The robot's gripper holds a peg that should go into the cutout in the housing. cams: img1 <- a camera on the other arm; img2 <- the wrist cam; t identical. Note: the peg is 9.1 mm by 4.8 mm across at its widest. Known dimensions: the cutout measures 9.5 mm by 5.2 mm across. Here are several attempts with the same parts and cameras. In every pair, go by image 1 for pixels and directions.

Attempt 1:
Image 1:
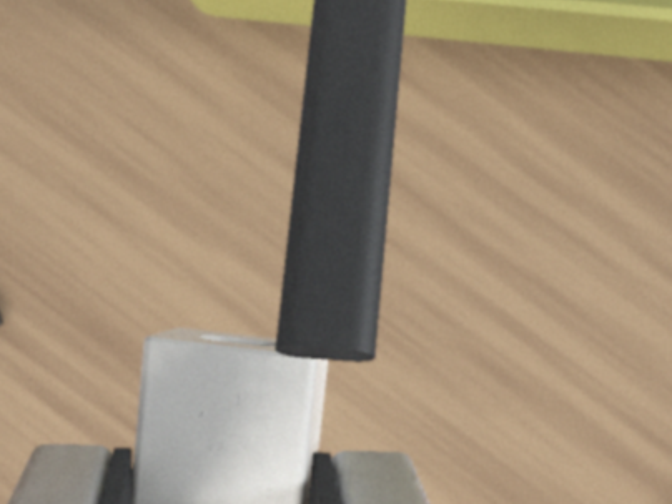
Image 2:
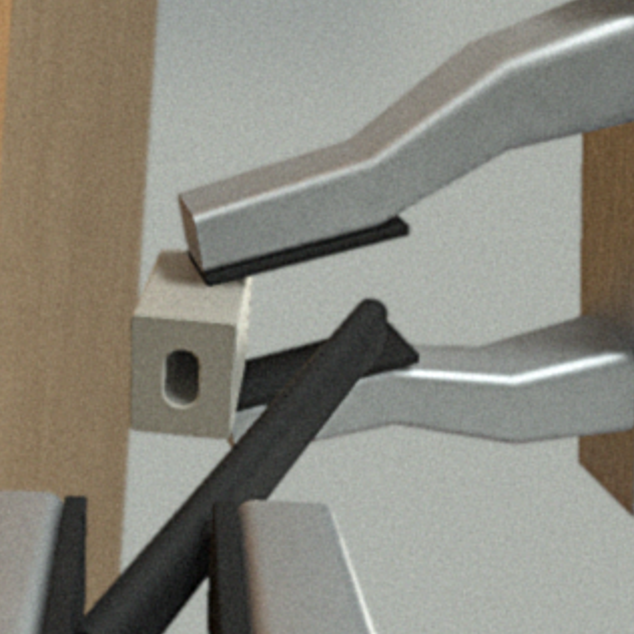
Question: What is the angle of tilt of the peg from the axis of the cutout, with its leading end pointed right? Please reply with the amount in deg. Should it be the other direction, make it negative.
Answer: 0

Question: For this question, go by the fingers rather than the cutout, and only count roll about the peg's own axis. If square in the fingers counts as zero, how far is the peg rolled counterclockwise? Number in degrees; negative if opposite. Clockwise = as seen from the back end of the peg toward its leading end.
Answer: 1

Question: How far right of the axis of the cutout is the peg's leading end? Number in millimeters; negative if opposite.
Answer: 9

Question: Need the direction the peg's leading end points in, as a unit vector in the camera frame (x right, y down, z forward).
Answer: [-0.12, 0.97, -0.21]

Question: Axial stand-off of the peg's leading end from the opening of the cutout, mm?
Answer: 2 mm

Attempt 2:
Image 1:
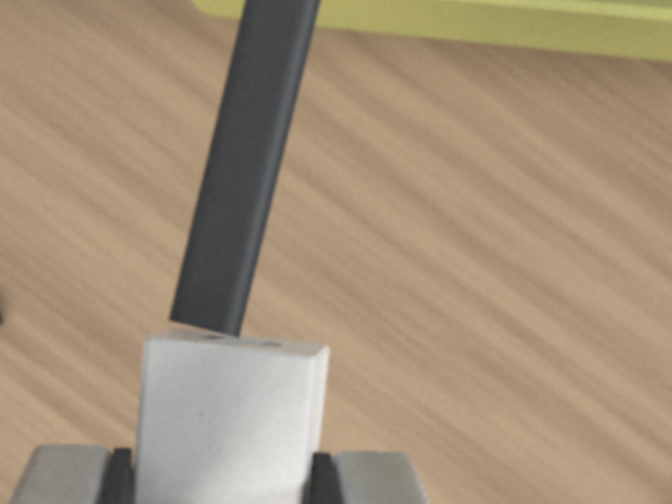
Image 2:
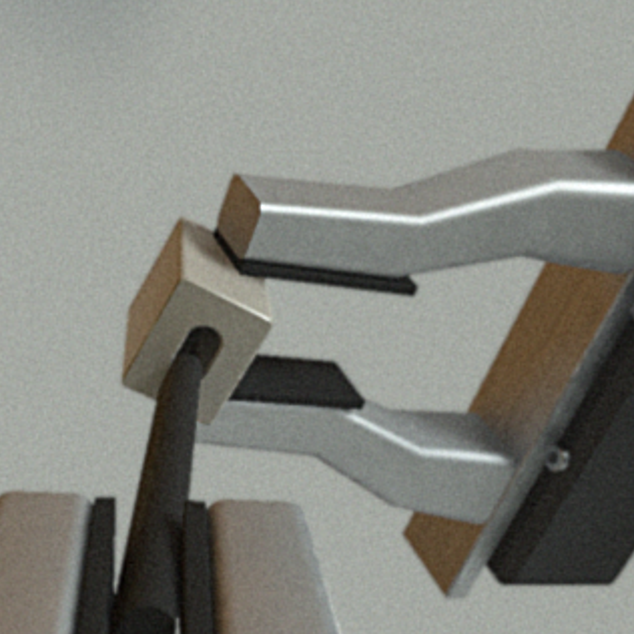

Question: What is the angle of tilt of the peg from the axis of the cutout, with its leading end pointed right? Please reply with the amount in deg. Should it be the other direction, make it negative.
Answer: -8

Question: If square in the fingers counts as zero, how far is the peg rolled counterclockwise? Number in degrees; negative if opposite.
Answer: -23

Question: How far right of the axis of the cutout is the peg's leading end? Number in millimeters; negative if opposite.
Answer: -5

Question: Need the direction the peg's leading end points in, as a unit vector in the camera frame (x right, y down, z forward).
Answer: [-0.24, 0.97, 0.03]

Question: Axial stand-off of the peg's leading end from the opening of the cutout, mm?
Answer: 1 mm

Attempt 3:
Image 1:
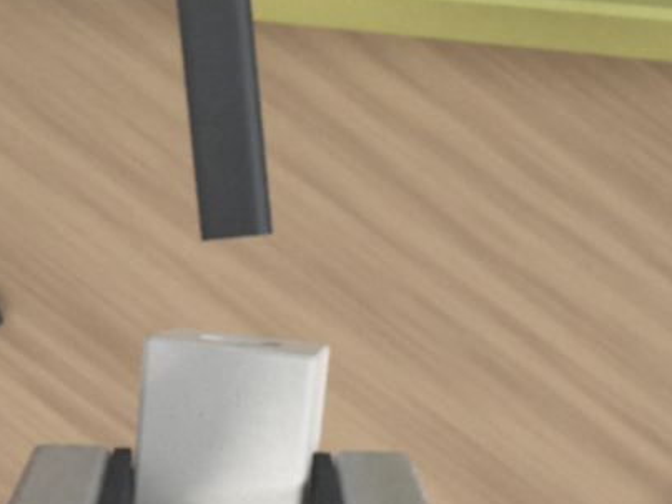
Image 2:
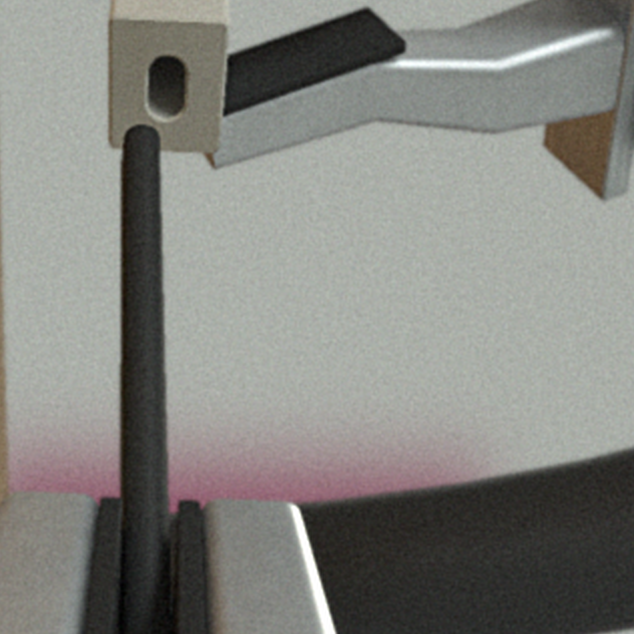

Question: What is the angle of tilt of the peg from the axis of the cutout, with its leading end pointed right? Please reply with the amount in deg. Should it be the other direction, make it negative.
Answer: 11

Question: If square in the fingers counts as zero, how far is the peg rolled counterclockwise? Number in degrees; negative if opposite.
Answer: -5

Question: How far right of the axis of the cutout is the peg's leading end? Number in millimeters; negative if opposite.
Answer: -2

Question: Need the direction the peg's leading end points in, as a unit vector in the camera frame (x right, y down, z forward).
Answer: [0.10, 0.99, 0.13]

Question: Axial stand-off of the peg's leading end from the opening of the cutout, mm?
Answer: 12 mm
